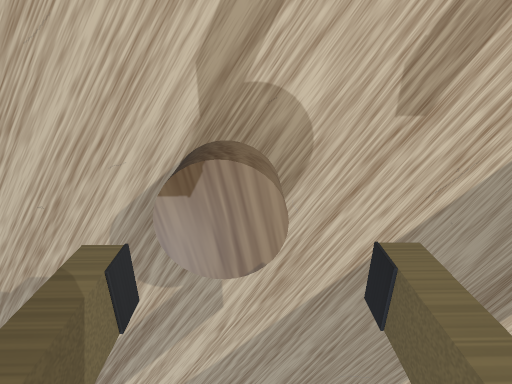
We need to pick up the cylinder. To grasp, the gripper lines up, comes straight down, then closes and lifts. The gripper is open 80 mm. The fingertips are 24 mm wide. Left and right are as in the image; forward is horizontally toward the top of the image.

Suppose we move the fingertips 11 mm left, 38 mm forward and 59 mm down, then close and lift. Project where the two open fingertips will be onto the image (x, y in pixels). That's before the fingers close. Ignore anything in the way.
(143, 129) and (310, 129)

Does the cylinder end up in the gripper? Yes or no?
No

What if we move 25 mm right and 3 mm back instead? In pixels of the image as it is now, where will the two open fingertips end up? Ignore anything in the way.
(209, 278) and (439, 276)

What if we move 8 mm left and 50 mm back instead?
(133, 374) and (329, 371)

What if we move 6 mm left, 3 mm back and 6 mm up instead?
(110, 292) and (357, 290)

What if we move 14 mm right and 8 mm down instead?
(182, 258) and (399, 256)
